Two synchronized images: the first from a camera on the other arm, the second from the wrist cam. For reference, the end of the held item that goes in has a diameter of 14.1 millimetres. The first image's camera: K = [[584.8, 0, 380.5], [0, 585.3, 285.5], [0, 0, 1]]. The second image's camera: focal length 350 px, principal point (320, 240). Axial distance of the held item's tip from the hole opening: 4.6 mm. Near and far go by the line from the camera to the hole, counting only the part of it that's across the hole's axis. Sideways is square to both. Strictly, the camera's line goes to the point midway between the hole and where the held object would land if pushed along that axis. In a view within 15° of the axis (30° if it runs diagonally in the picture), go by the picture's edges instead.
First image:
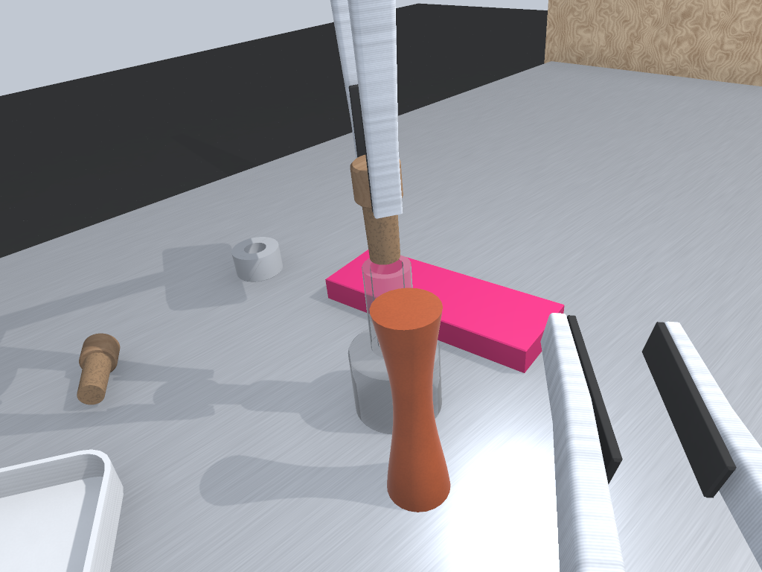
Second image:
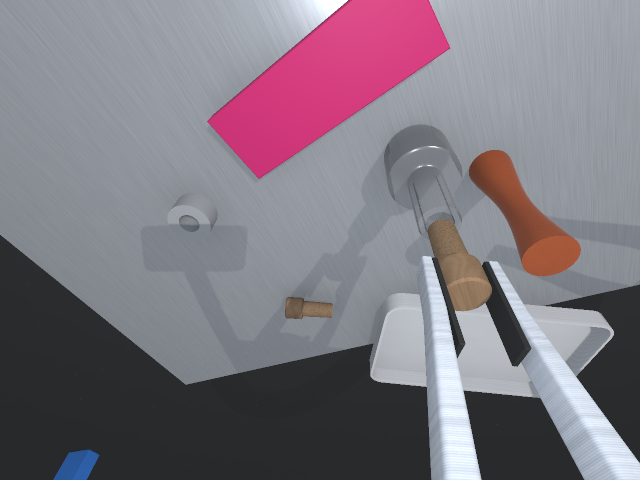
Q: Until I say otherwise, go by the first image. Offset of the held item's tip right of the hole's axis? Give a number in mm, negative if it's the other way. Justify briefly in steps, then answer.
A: Tip at (385, 256), hole at (386, 265)
Gap along the axis ≈ 4.6 mm
Pushed straight in, it lands at (385, 265)
Its miss has a component of 0.5 px left
Scale that way ≈ 2.31 px/mm
Offset = 0.5 / 2.31 = 0.2 mm
Answer: -0.2
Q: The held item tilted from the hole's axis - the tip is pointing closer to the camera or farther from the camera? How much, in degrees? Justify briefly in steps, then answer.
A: Tip at (385, 256)
10 mm back along its center line: (382, 236)
If it were straight, that would be at (383, 235)
The difference has a component of 0.4 px closer to the camera
At about 1.11 px/mm, that's 0.4 / 1.11 = 0.4 mm
Its rear end leans asin(0.4 / 10) = 2° that way, so its tip points farther from the camera
Answer: 2° farther
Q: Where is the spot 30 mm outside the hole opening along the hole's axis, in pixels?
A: (380, 202)
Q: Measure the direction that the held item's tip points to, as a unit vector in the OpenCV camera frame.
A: [0.09, 0.82, 0.57]
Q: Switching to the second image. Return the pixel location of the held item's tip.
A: (441, 230)
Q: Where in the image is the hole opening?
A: (439, 224)
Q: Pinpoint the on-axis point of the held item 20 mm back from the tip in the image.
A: (451, 257)
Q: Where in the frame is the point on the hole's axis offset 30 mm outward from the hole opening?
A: (453, 264)
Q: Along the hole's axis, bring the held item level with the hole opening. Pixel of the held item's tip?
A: (439, 224)
